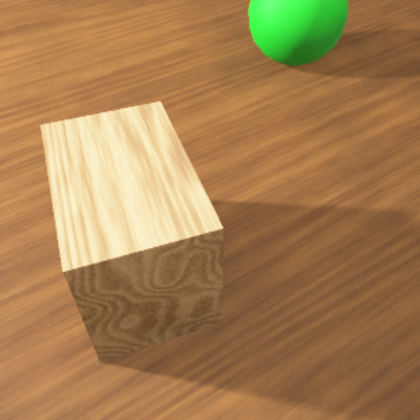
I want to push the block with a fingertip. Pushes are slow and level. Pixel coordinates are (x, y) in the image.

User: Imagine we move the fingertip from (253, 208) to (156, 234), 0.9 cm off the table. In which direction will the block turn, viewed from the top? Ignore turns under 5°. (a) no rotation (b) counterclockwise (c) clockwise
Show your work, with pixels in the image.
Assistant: In the image, it goes mostly left.
The center of mass is at (131, 224). Projected to the push's height, it's at (137, 255).
The push's line passes above the center of mass.
Pushing left, above the center of mass, turns it counterclockwise.
Answer: b
